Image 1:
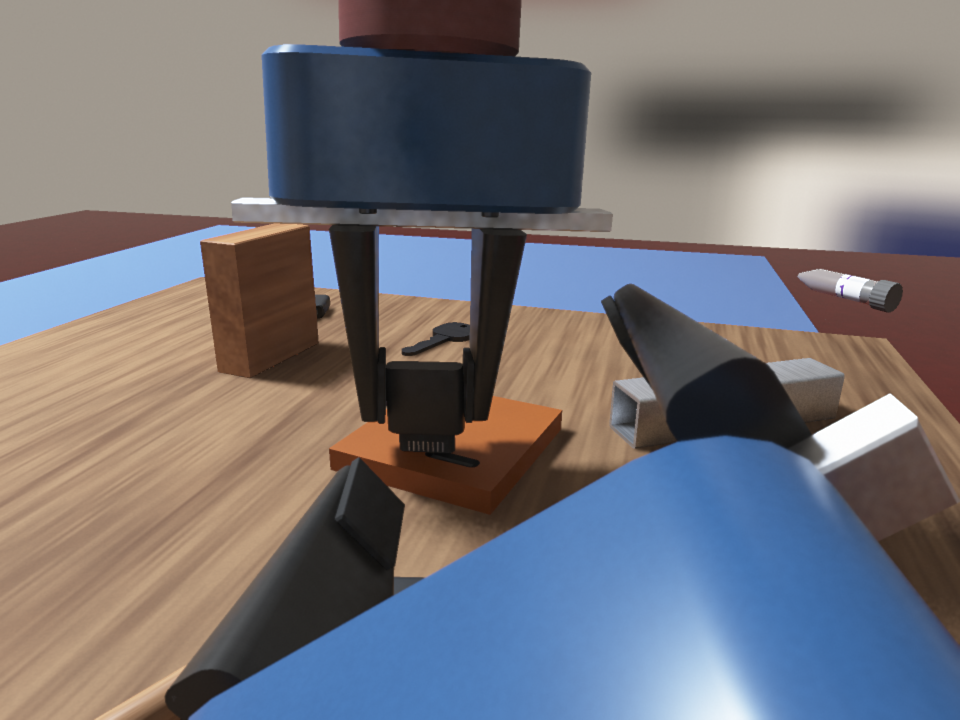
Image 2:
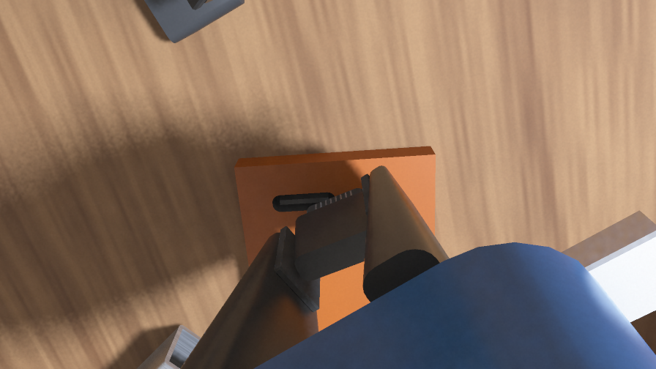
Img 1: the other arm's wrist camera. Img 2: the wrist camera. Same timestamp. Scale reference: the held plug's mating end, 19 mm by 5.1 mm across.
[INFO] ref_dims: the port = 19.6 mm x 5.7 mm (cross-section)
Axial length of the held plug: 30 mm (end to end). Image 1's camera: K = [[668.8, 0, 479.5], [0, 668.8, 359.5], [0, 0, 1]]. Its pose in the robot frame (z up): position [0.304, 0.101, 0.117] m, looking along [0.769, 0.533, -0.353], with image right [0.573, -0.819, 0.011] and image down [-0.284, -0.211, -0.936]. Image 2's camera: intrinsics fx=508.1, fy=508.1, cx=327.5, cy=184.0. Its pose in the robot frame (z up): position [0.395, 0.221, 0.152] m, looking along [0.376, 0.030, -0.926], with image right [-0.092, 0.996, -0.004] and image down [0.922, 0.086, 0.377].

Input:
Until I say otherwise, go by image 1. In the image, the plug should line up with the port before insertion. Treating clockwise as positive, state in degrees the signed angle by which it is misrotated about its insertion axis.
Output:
-18°
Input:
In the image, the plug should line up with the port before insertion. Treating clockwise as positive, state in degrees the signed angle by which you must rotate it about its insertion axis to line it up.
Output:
+18°
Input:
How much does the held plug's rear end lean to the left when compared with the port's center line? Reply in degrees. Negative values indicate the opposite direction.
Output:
1
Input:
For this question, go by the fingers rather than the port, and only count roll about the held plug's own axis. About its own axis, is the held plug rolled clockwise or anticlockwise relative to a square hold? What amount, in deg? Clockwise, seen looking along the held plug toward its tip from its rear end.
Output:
Clockwise, 14°
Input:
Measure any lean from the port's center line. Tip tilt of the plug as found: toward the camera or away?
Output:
As found, the tip is tilted 3° toward the camera.
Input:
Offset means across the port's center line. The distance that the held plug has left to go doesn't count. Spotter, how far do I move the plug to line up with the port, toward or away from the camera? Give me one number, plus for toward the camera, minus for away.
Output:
+6 mm
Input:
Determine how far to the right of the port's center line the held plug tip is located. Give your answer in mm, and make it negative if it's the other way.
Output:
-8
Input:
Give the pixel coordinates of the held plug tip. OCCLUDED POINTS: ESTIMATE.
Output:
(427, 449)
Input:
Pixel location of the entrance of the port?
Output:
(452, 458)
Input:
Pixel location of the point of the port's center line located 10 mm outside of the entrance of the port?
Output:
(452, 431)
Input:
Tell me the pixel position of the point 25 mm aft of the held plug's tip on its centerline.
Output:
(424, 379)
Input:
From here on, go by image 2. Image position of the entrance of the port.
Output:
(304, 202)
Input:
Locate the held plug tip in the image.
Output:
(336, 203)
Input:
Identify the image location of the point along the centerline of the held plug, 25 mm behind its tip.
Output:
(341, 244)
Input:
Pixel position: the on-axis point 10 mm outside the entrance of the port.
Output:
(302, 216)
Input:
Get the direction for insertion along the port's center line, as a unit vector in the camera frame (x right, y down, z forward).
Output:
[0.00, -0.38, 0.93]
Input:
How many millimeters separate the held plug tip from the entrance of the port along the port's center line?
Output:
1 mm
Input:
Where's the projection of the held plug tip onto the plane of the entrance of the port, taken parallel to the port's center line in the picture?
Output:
(336, 203)
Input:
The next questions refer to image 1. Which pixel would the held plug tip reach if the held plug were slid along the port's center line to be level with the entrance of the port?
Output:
(427, 450)
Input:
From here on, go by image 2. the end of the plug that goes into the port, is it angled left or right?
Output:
left
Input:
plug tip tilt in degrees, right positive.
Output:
-3
